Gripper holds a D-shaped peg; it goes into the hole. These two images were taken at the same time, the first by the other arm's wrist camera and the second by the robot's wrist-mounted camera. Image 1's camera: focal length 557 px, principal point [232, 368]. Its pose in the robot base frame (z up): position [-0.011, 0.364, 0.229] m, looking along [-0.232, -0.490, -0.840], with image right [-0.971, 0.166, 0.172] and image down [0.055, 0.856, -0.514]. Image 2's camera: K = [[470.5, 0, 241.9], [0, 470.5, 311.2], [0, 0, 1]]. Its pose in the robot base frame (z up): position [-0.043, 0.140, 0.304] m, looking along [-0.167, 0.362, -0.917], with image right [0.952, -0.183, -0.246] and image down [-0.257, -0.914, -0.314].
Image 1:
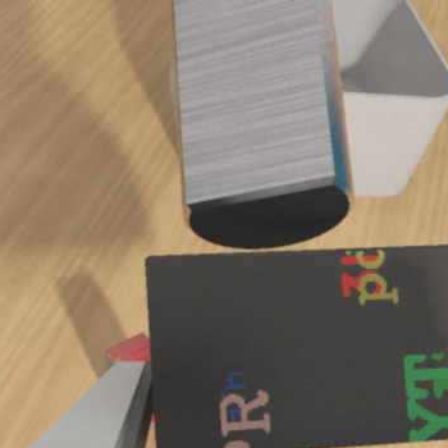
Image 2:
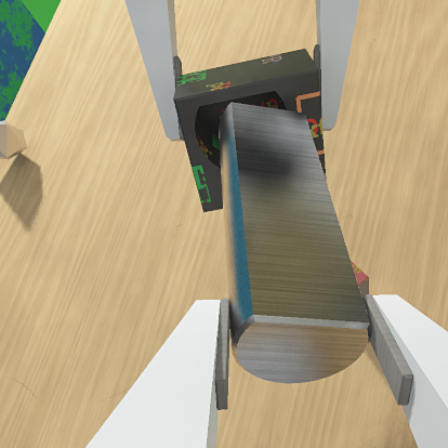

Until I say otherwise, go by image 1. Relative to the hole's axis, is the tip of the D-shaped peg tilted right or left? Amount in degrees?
2° right

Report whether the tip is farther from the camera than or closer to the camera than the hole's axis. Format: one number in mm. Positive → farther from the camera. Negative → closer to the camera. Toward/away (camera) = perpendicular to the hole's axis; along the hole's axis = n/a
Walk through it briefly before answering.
Image 1: tip at [268, 217], hole at [309, 267]
Image 2: tip at [262, 130], hole at [242, 128]
Let g be the gap along the axis, d the offset away from image 1's camera, and s the offset to the right in image 1
s ≈ -8.0 mm
In image 1 it looks 11.3 mm out along the axis: 0.98 g - 0.19 d - 0.01 s = 11.3
In image 2 it looks 2.0 mm out along the axis: 0.33 g + 0.93 d - 0.15 s = 2.0
Solving: g = 10.9 mm, d = -3.0 mm
Final answer: -3.0

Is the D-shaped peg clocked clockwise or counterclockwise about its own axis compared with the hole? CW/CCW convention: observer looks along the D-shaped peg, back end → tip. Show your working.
Across its tip, its midline runs from [193, 231] to [349, 203]
Matched to the hole, that would run from [189, 219] to [345, 215]
So it's rolled about 20° clockwise
Final answer: clockwise

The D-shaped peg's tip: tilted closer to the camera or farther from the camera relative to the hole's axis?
closer
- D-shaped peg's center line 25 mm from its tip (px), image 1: [259, 113]
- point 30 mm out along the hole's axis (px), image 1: [300, 132]
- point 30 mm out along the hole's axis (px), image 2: [245, 155]
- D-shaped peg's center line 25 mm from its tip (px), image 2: [268, 163]
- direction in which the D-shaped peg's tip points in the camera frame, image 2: [-0.06, -0.76, 0.65]
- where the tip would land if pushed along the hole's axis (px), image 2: [260, 121]
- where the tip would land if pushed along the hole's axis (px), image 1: [271, 267]

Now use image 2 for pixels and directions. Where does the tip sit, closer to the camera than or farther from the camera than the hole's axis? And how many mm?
1.3 mm closer

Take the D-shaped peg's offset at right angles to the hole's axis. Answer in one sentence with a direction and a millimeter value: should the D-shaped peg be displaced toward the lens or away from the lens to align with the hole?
It should be displaced 1.3 mm away from the lens.
